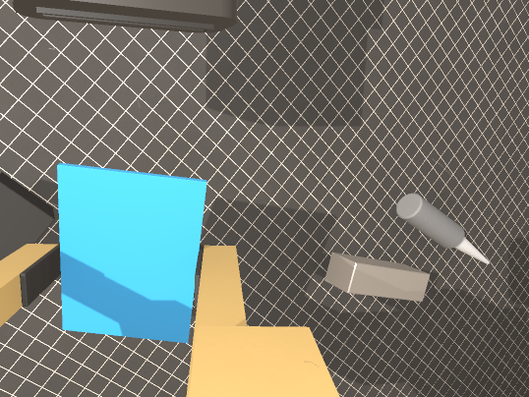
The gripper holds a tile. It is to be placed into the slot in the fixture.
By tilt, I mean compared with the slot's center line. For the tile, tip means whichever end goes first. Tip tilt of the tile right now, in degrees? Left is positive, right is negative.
-3.6°

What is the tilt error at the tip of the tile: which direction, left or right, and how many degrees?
Right, 3.6°

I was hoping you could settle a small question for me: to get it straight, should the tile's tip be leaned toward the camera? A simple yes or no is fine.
No

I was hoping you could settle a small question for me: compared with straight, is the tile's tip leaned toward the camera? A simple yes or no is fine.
Yes

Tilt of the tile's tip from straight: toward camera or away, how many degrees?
Toward, 14.2°
